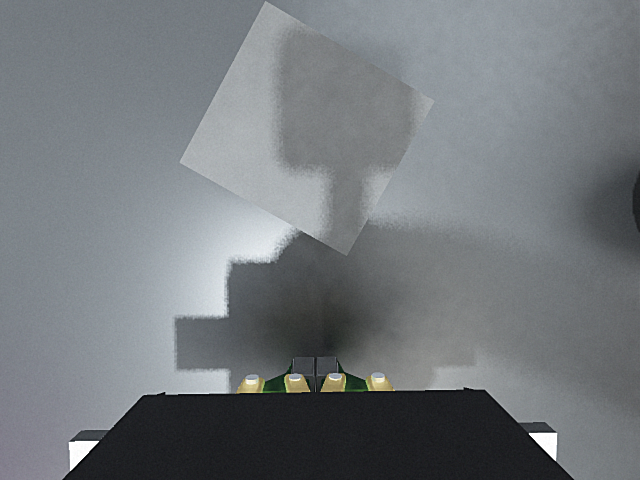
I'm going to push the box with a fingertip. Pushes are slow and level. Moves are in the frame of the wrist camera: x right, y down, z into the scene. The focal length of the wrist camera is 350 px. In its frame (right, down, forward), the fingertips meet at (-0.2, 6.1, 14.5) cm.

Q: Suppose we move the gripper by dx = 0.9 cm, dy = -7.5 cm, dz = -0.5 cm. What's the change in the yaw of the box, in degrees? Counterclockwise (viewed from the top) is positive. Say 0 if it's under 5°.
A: 19

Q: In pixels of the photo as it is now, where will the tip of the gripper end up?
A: (337, 204)

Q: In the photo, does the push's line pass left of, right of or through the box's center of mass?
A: Right of it

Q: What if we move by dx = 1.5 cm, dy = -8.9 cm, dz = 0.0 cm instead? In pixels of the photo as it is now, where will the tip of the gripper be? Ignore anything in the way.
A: (352, 172)

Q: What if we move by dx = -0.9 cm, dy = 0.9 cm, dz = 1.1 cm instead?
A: (295, 395)

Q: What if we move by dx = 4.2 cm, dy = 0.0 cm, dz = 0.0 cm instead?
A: (417, 385)

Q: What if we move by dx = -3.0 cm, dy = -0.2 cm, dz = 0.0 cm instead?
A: (242, 380)

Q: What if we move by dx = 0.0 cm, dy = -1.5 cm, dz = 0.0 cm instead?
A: (315, 350)
